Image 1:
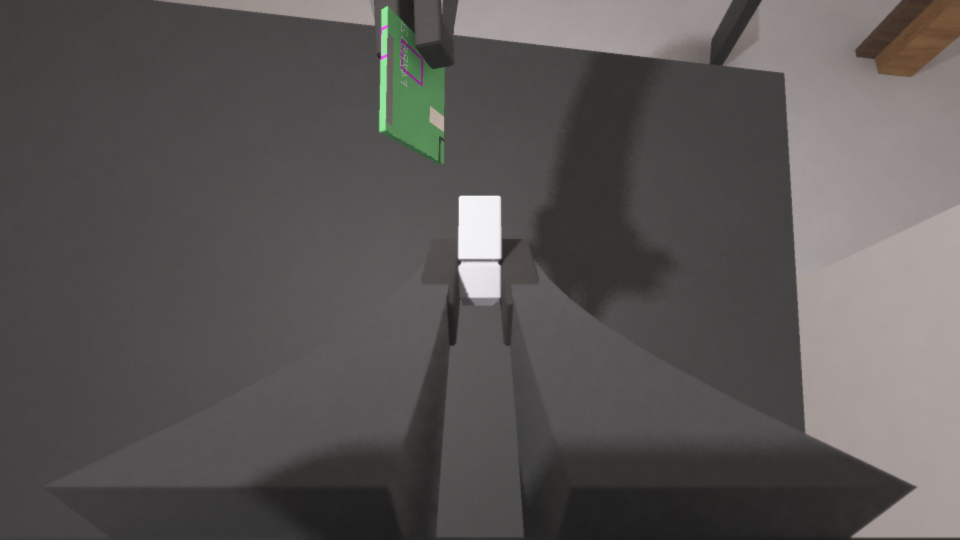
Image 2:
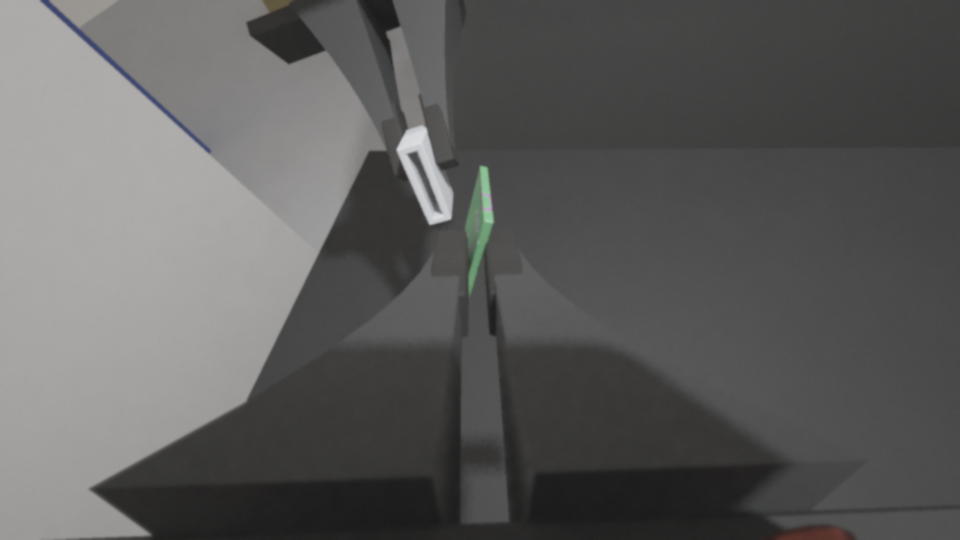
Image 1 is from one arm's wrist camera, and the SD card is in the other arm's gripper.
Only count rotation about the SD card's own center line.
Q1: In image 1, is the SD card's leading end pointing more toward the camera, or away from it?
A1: toward
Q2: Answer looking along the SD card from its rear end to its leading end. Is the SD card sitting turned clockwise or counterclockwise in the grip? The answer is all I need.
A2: clockwise
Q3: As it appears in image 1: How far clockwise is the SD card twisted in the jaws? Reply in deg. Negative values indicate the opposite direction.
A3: -15
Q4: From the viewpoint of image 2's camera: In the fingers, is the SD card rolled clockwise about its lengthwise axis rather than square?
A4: yes
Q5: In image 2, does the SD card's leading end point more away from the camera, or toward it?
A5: away
